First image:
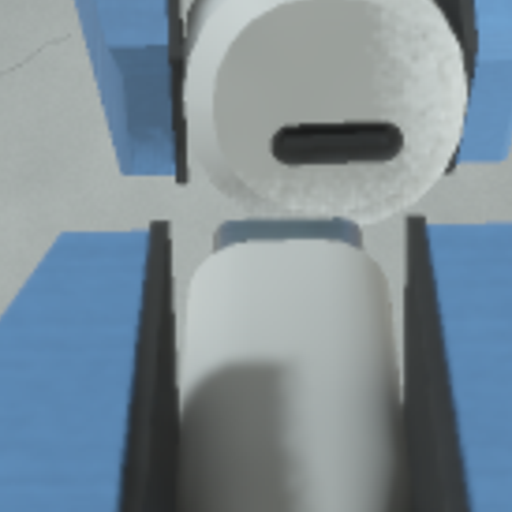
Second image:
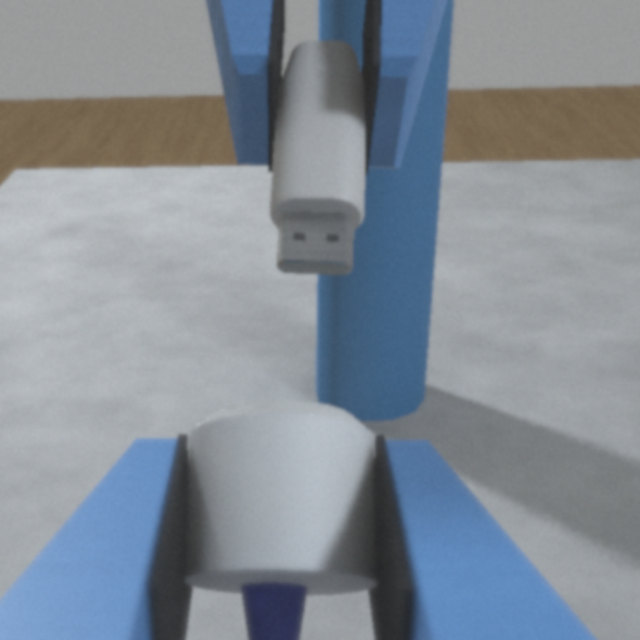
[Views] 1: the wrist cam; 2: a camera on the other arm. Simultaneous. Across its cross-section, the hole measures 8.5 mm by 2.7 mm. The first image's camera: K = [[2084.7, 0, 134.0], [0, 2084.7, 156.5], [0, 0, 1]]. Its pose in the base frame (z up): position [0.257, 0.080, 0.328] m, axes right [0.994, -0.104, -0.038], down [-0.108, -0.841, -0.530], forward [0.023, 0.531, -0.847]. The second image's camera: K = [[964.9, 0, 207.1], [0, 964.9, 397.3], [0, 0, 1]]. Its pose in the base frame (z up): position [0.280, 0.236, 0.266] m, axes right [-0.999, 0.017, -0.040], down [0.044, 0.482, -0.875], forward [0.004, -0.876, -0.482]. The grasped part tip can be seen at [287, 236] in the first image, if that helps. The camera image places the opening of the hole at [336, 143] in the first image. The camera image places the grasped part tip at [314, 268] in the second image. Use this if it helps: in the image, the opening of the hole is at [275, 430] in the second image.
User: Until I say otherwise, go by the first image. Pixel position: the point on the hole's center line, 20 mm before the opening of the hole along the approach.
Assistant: [365, 239]
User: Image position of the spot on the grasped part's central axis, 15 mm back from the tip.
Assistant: [290, 378]
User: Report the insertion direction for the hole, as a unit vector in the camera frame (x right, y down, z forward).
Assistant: [0.02, -0.27, 0.96]
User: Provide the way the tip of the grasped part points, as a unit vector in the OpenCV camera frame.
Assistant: [0.06, -0.43, 0.90]
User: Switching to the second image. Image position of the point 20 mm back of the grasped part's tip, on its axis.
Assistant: [320, 131]
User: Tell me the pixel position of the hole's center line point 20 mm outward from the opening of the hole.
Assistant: [276, 255]
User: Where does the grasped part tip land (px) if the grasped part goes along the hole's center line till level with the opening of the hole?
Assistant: [315, 431]
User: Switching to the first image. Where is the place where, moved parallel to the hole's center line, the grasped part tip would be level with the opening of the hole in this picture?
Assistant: [271, 148]
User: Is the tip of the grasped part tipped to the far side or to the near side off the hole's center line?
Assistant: near side
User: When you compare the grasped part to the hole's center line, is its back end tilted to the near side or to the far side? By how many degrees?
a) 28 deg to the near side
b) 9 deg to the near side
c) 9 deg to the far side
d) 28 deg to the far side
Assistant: c
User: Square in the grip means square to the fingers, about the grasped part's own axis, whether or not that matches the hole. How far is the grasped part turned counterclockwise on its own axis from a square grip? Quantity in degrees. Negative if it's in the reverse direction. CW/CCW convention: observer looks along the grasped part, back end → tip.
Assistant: 0
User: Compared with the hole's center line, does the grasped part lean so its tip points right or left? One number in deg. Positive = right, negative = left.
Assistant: 5
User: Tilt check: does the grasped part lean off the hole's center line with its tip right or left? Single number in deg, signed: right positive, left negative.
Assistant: 5
